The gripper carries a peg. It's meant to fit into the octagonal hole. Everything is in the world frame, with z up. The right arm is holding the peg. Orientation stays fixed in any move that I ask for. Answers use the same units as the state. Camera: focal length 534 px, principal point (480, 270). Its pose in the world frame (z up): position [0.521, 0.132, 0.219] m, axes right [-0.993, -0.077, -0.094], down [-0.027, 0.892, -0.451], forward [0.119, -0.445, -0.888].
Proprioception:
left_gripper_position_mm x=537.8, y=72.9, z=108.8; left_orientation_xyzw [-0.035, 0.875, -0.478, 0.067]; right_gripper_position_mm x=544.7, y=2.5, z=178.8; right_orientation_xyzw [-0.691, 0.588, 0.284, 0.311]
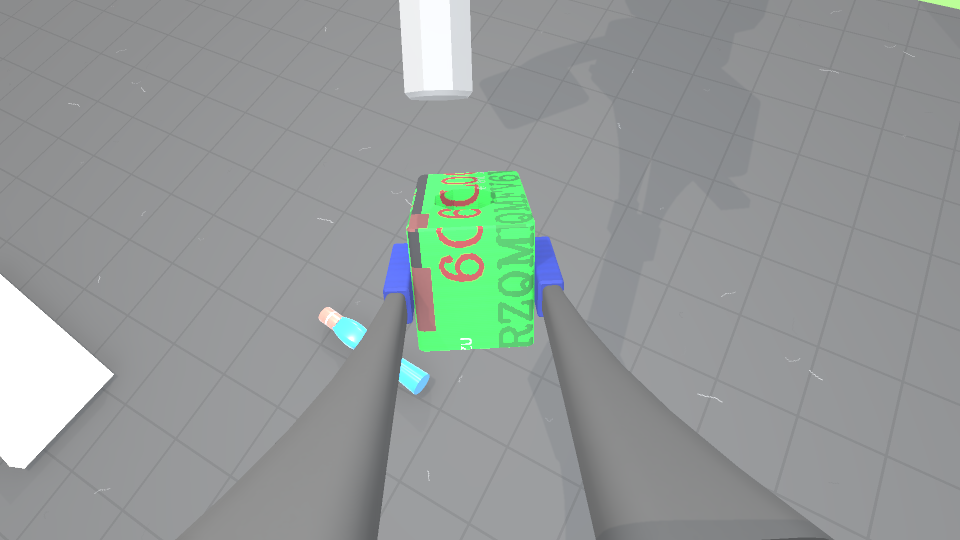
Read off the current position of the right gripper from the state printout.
x=544.7, y=2.5, z=178.8
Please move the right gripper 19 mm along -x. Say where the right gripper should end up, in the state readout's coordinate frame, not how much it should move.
x=525.7, y=2.5, z=178.8
